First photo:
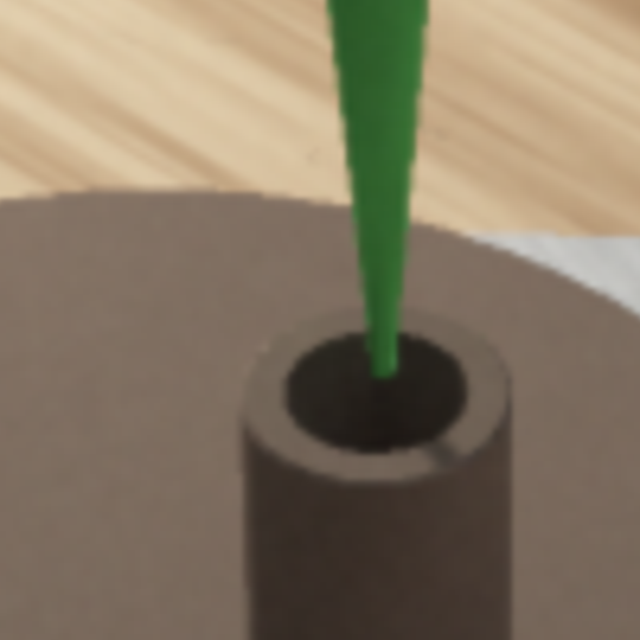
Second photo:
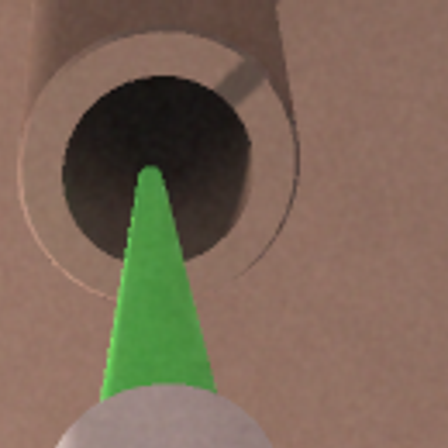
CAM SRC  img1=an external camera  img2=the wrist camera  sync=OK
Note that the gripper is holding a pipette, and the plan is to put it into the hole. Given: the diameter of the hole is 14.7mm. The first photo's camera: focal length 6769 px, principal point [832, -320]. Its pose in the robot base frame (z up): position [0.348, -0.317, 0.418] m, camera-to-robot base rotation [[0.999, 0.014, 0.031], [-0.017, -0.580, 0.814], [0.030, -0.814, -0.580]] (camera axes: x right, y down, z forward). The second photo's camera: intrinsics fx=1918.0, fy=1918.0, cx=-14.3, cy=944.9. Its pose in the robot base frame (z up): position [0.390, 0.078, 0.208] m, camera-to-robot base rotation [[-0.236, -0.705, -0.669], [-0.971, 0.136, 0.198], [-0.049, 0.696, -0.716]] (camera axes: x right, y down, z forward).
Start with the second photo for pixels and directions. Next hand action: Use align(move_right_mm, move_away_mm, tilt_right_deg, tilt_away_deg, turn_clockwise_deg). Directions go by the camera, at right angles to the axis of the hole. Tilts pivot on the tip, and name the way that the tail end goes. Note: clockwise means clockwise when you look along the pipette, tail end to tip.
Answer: align(0.6, 0.5, 0, 0, 0)
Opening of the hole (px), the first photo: [376, 391]
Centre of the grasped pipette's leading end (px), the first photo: [383, 370]
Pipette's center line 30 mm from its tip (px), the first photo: [379, 74]
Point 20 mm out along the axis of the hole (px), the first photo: [374, 196]
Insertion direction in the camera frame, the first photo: [-0.03, 0.81, 0.58]
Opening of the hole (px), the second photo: [157, 174]
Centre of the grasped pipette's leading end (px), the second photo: [150, 178]
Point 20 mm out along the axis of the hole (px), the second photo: [162, 292]
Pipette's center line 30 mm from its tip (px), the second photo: [157, 369]
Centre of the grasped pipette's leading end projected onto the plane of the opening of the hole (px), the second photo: [150, 168]
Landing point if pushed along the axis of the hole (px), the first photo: [383, 387]
